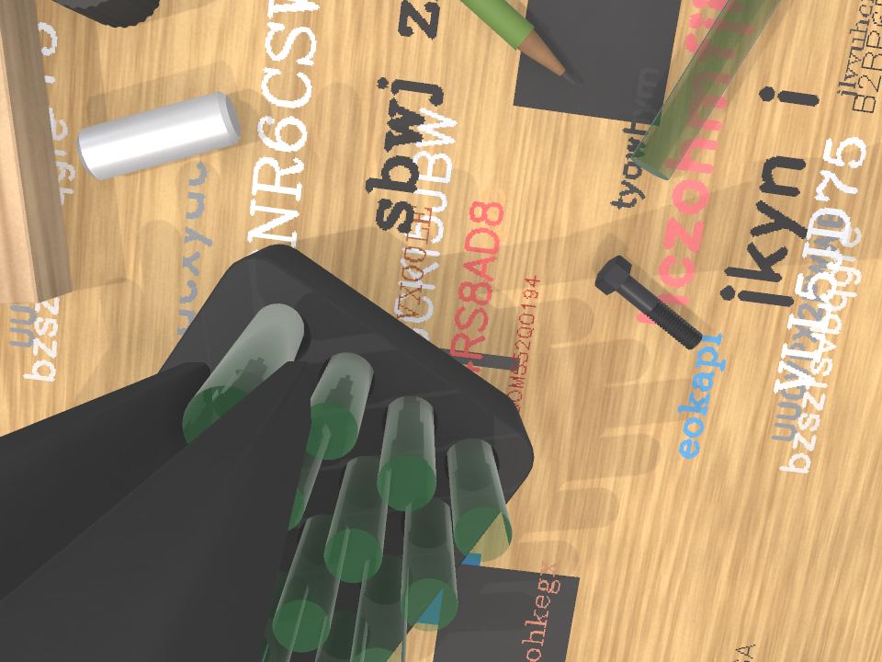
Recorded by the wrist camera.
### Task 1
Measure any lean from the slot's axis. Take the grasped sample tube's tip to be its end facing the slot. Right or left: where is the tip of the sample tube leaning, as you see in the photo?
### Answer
left
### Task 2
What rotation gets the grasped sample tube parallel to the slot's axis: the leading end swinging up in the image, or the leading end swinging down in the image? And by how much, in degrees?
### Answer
0°
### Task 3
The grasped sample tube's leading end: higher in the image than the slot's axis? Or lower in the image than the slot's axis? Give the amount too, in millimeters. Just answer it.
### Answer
higher, 3.7 mm
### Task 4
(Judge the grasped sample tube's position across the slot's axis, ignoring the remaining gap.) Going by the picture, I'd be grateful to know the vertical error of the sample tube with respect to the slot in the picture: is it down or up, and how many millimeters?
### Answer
Up, 3.7 mm
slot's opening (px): (282, 336)
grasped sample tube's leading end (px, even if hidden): (278, 328)
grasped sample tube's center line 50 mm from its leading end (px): (248, 382)
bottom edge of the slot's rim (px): (283, 364)
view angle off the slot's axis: 14°
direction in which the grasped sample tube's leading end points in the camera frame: [-0.09, -0.19, 0.98]
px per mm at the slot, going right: 4.2
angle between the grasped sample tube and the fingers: 6°
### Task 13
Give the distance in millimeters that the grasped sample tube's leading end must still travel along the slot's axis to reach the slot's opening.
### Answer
Can't tell exactly when looking along the axis: about 0 to 16 mm. A look from the side would settle it.
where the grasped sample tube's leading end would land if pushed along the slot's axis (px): (285, 321)
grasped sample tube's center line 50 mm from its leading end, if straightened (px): (229, 381)
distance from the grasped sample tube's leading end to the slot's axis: 3.8 mm
